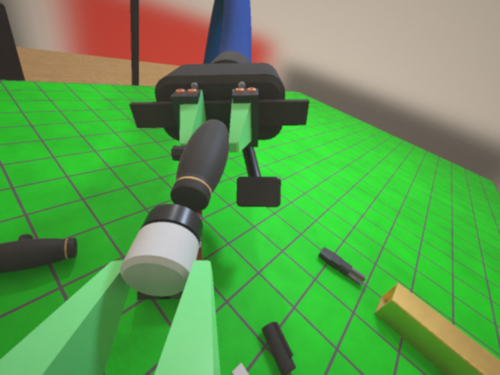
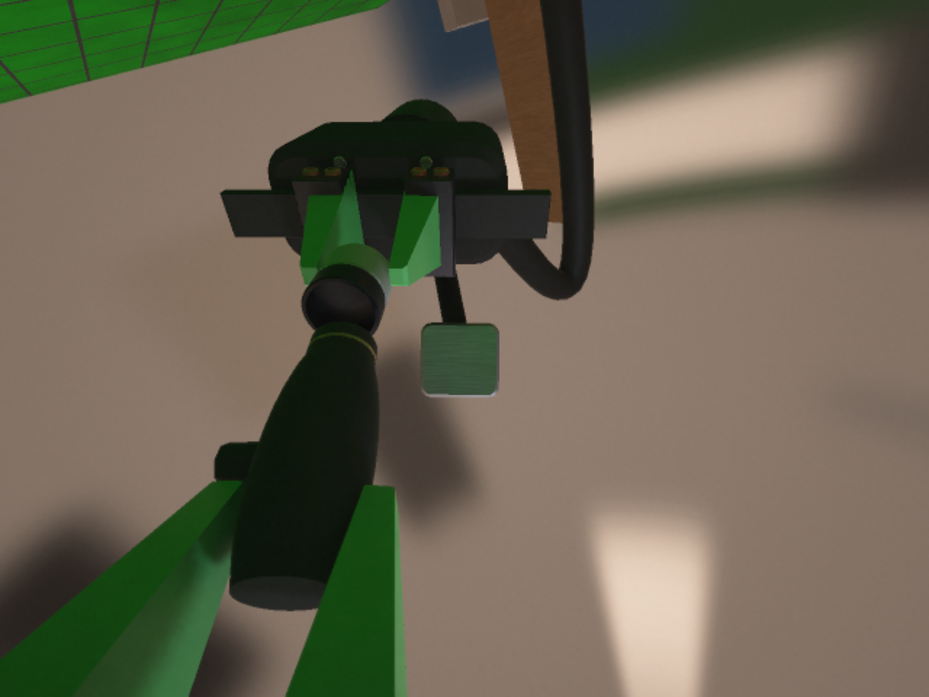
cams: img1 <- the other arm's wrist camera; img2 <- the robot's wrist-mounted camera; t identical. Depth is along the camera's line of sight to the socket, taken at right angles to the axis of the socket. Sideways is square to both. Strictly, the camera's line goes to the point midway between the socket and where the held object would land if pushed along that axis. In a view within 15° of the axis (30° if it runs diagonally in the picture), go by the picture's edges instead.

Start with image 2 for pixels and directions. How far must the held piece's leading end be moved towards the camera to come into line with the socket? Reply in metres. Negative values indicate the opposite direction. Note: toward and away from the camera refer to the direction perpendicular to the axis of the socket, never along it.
0.0009
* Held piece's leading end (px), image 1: [189, 200]
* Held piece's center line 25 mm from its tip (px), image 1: [202, 164]
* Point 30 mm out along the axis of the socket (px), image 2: [303, 385]
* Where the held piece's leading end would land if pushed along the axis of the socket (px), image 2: [355, 322]
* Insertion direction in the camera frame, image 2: [0.03, -0.59, 0.81]
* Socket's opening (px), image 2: [340, 312]
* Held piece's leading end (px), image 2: [344, 345]
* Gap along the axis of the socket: 0.0110 m
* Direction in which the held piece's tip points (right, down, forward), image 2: [-0.05, -0.68, 0.73]
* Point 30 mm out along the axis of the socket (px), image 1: [191, 180]
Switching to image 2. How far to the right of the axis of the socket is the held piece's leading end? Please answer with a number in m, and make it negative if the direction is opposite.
0.0045
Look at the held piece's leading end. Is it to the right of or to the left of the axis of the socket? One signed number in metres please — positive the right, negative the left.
0.0045
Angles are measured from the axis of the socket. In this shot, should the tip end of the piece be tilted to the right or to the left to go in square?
It should be tilted to the right.
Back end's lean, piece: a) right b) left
a
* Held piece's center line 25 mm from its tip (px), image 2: [326, 424]
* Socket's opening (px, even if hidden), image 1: [175, 224]
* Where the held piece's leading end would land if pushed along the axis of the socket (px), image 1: [183, 218]
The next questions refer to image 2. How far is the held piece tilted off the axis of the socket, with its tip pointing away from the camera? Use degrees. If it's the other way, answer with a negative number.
-3.4
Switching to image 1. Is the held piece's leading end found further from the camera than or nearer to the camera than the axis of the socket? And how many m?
0.0042 m nearer
